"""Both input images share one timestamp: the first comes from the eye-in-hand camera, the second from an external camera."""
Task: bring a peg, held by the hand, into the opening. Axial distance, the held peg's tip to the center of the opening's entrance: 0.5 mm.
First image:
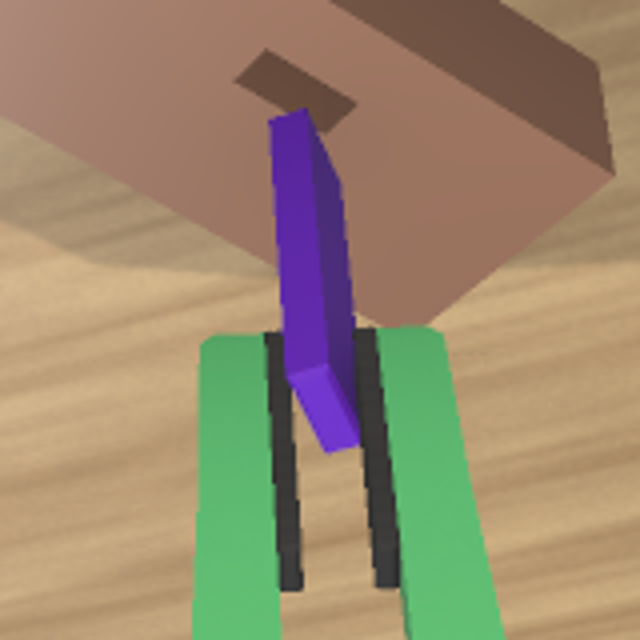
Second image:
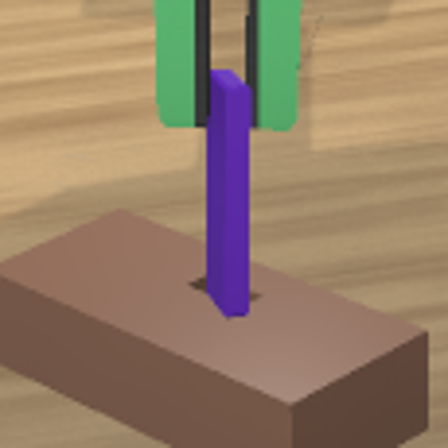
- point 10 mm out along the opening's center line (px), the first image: (298, 188)
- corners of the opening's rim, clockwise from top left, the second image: (186, 285), (209, 274), (262, 296), (240, 307)

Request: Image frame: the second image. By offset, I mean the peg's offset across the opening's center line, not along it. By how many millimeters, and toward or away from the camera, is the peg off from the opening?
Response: 5 mm toward the camera.
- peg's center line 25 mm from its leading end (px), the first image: (324, 380)

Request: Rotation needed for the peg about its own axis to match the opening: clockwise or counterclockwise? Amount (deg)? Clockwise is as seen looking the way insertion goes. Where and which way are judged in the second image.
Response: counterclockwise, 31°

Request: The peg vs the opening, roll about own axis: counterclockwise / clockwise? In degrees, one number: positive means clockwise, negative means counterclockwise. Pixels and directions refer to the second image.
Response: +31
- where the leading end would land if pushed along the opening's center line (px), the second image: (227, 310)
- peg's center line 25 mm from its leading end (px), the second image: (228, 103)
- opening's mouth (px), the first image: (296, 92)

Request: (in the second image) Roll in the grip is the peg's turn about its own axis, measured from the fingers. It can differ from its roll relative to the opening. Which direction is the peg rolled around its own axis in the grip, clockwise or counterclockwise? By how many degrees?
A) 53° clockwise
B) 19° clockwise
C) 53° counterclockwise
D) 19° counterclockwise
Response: D
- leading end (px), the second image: (227, 306)

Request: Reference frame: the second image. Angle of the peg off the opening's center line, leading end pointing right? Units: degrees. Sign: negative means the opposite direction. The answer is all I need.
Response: -2
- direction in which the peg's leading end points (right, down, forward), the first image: [0.04, -0.63, 0.78]
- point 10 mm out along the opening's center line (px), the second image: (221, 214)

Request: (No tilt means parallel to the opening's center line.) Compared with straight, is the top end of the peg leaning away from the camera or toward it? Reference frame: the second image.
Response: Away

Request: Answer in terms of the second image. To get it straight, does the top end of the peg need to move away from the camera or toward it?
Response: Toward
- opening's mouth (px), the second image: (224, 290)
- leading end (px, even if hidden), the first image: (304, 148)
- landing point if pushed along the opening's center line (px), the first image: (304, 143)
